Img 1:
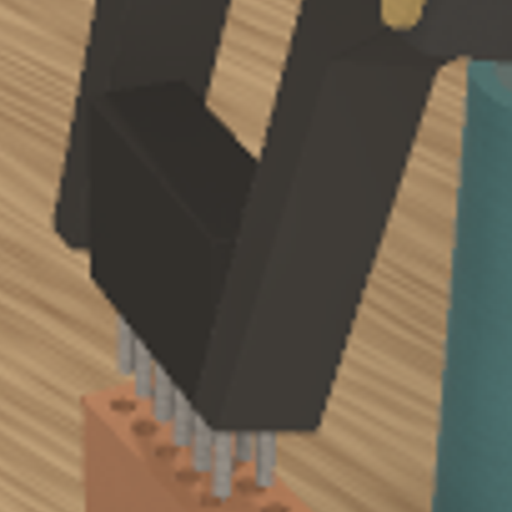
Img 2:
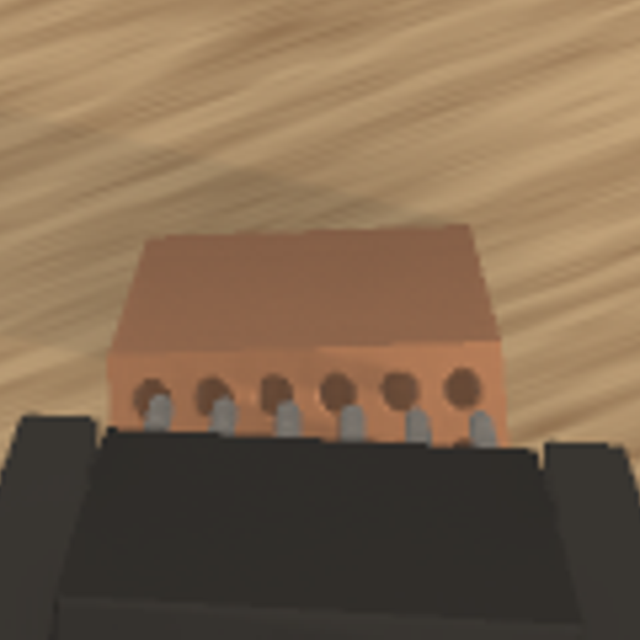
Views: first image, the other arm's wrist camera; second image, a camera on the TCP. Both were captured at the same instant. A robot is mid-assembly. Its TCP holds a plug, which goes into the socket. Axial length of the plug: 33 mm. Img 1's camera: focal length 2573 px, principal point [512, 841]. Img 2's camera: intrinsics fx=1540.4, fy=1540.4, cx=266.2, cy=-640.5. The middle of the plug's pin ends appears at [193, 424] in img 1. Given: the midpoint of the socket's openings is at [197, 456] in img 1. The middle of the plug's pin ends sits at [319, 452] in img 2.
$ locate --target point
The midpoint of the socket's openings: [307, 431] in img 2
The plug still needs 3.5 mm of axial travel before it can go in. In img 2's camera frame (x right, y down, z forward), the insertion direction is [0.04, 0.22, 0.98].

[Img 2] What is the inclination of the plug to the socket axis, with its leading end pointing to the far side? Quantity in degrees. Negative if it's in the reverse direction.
-1
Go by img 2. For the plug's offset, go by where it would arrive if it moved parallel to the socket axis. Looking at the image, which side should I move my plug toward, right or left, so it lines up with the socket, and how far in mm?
Left, 1.0 mm
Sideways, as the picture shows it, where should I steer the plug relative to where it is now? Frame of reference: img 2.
Further left
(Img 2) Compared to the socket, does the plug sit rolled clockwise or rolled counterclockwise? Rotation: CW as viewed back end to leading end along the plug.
Clockwise
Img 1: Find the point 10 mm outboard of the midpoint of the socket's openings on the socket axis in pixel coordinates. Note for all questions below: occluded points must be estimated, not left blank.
[198, 379]
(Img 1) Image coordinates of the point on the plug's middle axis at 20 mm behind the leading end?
[196, 264]
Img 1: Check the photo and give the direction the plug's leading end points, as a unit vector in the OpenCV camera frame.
[-0.10, 0.73, 0.68]
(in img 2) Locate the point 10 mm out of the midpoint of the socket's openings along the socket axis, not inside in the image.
[306, 493]
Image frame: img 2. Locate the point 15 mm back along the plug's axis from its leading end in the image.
[317, 557]
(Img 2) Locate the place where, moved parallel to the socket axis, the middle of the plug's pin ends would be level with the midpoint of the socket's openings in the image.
[320, 432]
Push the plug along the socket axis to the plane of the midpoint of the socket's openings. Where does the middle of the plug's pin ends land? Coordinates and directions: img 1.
[193, 451]
